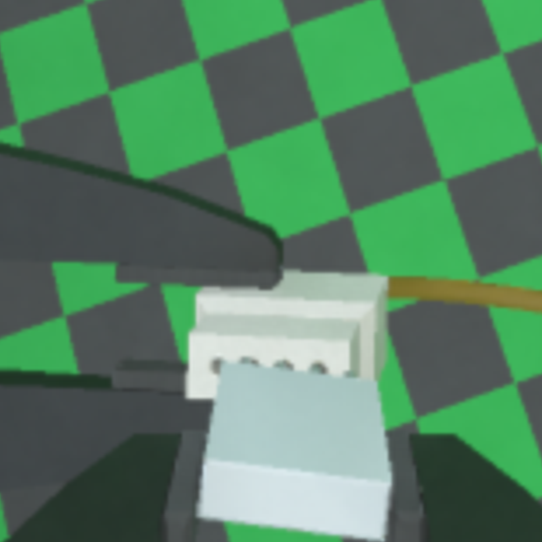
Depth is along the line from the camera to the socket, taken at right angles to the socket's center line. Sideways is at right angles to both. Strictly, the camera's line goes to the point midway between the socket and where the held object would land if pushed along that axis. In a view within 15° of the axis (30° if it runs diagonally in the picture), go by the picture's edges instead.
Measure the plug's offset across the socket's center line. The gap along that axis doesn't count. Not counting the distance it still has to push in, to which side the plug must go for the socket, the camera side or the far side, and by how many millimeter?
To the far side, 3.2 mm.
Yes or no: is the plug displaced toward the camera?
Yes
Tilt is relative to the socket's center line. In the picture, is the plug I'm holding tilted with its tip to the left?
Yes
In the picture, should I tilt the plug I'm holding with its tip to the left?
No
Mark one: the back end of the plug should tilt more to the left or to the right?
left
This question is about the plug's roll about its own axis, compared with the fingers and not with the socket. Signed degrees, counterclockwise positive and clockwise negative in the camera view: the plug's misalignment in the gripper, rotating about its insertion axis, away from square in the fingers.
-7°
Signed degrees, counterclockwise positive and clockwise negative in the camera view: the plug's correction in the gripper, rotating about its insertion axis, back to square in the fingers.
7°
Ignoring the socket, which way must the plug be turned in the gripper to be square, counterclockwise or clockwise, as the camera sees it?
It must be turned counterclockwise in the gripper.
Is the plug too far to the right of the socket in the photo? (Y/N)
Y
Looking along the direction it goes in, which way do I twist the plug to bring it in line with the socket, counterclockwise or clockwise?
Twist it 7° counterclockwise.
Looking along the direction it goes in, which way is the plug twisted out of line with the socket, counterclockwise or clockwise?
It's twisted 7° clockwise out of line.
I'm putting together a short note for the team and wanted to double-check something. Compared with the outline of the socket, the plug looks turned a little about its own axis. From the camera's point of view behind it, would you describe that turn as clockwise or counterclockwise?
Clockwise
